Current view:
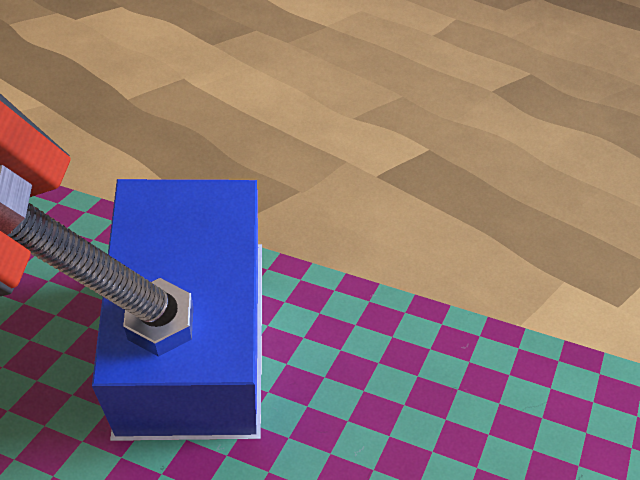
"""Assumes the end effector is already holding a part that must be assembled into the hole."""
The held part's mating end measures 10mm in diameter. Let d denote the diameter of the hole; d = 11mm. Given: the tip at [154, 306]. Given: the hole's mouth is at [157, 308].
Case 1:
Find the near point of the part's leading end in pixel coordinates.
[156, 320]
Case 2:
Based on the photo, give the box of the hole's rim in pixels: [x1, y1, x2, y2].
[137, 291, 177, 326]
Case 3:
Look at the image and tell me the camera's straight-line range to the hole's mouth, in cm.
23.5 cm
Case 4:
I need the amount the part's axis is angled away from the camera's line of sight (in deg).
49.3
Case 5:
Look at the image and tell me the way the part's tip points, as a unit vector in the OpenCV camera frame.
[0.50, 0.46, 0.73]
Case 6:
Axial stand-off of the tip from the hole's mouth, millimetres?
4.4 mm
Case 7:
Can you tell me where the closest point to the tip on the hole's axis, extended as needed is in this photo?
[155, 301]
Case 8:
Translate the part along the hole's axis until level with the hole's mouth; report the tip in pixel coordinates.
[156, 313]
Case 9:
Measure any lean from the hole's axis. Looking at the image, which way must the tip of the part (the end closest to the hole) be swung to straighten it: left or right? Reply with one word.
left
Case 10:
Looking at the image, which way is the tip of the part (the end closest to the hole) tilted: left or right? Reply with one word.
right
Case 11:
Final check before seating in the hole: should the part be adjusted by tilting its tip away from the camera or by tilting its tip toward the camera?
It should be adjusted by tilting its tip 11.4° away from the camera.
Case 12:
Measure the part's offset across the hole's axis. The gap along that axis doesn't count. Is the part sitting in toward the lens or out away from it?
in
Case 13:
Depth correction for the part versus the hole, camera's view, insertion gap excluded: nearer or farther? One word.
farther
